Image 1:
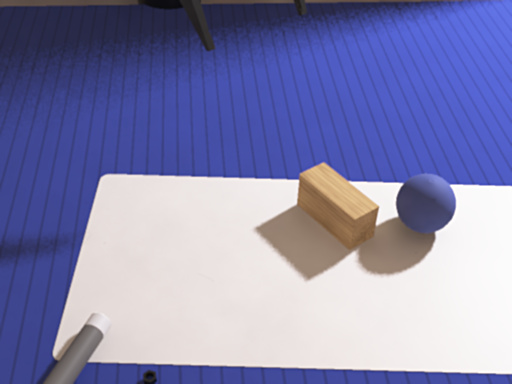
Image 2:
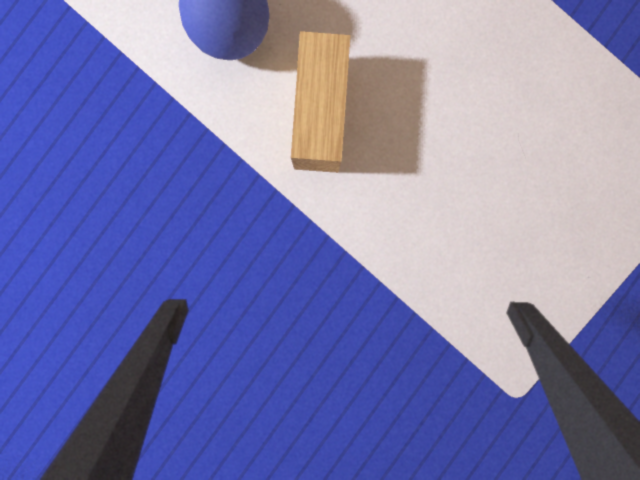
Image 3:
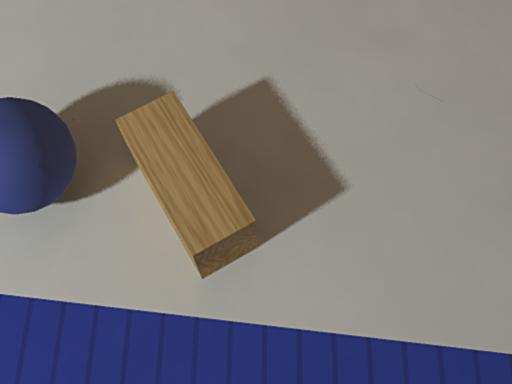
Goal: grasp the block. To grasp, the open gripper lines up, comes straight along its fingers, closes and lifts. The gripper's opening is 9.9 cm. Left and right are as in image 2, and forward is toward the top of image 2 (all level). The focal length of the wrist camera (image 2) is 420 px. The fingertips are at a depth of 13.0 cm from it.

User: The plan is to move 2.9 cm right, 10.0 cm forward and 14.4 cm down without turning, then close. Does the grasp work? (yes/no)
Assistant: no
